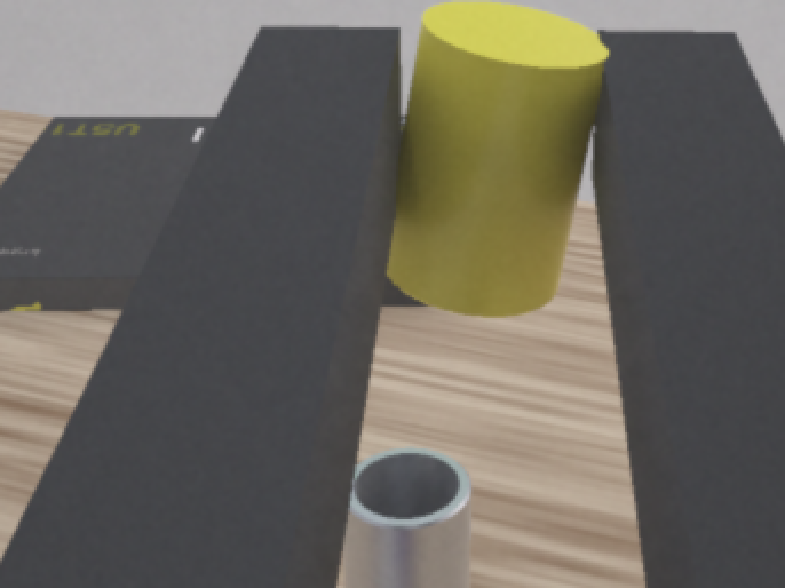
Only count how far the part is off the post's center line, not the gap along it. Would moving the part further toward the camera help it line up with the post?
No
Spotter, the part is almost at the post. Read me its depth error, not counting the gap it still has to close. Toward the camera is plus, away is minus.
+2 mm
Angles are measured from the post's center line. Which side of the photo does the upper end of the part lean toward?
The right.
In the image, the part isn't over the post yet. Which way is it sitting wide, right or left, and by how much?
Right, 6 mm
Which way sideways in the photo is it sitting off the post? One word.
right
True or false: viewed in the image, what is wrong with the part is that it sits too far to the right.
True
